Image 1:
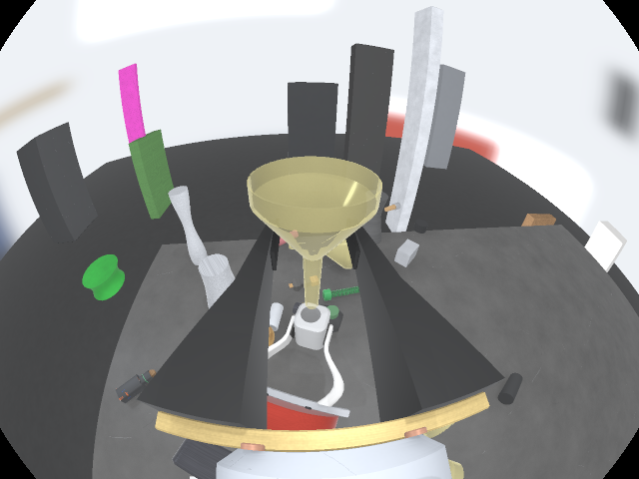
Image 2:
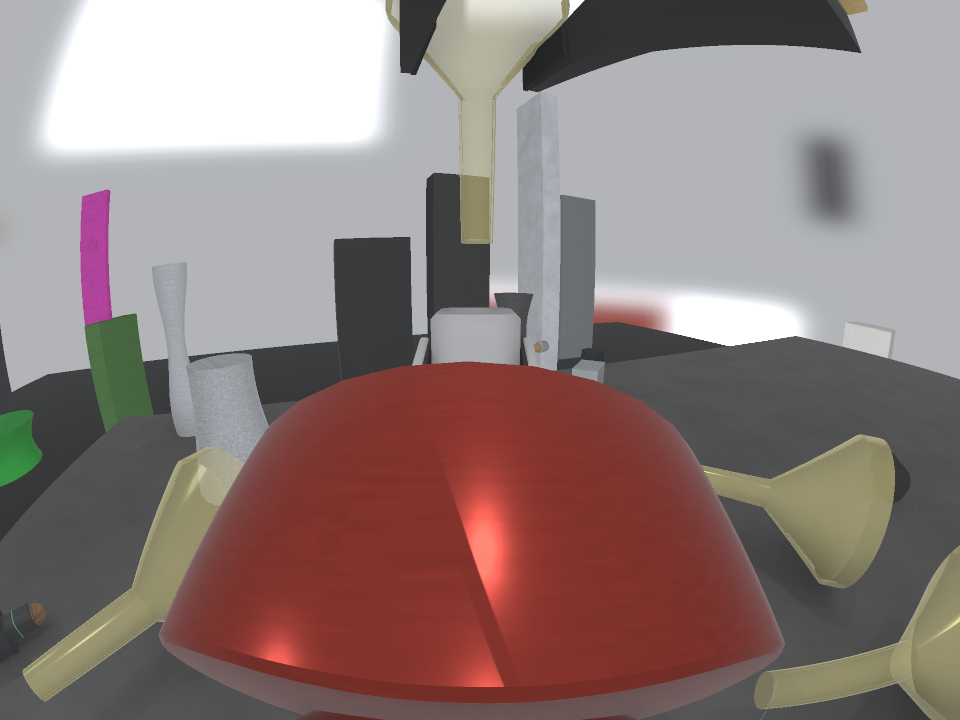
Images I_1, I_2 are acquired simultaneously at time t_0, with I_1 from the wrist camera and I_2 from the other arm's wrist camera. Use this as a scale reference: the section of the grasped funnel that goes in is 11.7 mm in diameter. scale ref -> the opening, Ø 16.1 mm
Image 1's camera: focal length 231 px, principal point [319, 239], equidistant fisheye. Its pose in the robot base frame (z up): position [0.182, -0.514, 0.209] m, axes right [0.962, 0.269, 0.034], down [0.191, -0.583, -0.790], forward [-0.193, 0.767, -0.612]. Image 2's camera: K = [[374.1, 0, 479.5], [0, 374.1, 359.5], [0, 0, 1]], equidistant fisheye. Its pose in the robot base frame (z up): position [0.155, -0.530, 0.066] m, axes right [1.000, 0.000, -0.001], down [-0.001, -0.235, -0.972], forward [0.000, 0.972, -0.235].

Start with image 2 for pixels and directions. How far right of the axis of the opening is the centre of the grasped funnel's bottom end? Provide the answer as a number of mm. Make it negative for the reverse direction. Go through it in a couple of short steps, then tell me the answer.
Tip at [477, 242], opening at [470, 310]
Gap along the axis ≈ 20.6 mm
Pushed straight in, it lands at [477, 311]
Its miss has a component of 6.2 px right
Scale that way ≈ 3.28 px/mm
Offset = 6.2 / 3.28 = 1.9 mm
Answer: +1.9
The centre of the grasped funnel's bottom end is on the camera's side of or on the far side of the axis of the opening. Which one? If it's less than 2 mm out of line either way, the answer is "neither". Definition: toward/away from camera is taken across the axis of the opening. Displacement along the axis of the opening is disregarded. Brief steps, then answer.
Image 2: tip at [477, 242], opening at [470, 310]
Image 1: tip at [311, 304], opening at [310, 314]
Let g be the gap along the axis, d the offset away from image 2's camera, and s the offset to the right in image 2
s ≈ 1.9 mm
In image 2 it looks 20.1 mm out along the axis: 1.0 g + 0.1 d = 20.1
In image 1 it looks 7.4 mm out along the axis: 0.56 g + 0.8 d - 0.22 s = 7.4
Solving: g = 20.6 mm, d = -4.6 mm
Answer: camera's side
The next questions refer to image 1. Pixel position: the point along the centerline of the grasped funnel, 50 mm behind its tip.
[312, 251]
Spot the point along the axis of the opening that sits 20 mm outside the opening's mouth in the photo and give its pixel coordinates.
[310, 299]
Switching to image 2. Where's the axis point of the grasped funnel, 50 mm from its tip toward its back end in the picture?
[477, 90]
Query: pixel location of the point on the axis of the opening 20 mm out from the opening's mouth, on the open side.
[470, 246]
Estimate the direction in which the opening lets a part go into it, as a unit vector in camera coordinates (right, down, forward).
[0.00, 0.97, 0.23]
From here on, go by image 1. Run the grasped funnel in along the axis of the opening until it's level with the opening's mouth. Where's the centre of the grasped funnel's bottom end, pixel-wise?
[311, 319]
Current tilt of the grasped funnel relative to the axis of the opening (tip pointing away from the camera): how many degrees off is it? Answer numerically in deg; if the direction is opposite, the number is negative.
0
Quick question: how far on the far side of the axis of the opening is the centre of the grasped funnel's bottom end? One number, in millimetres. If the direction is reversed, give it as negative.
-4.9
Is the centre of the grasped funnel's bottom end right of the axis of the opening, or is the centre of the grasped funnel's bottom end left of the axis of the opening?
right
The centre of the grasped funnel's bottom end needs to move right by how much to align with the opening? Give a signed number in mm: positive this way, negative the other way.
-0.6
